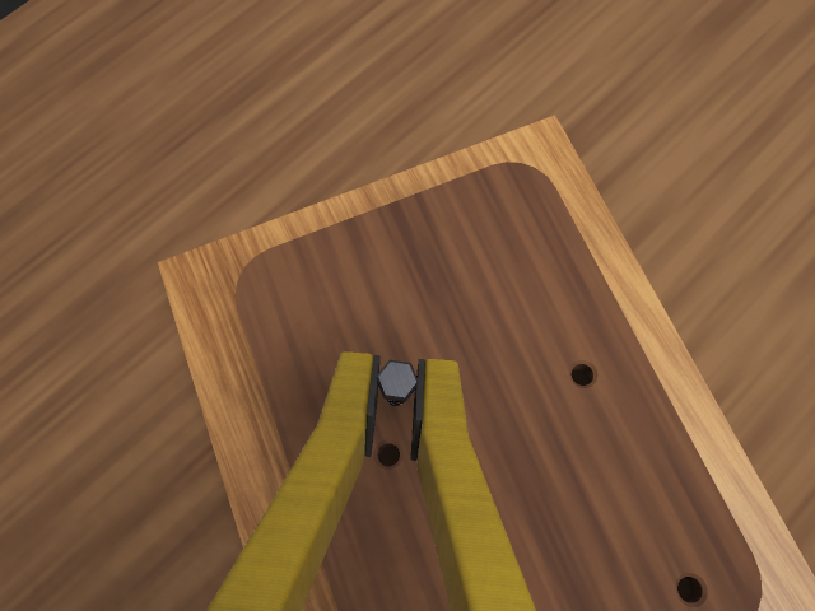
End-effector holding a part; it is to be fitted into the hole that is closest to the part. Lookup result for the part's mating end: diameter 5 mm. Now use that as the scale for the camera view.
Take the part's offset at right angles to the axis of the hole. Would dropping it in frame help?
Yes
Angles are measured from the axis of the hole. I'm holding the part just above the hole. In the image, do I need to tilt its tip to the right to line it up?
Yes
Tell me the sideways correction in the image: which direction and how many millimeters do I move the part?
Left, 1.9 mm
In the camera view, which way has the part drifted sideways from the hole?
To the right
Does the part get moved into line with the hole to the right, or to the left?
left
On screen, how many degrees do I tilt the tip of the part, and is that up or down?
5°, down
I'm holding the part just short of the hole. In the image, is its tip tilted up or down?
Up
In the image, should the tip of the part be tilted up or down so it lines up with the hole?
down
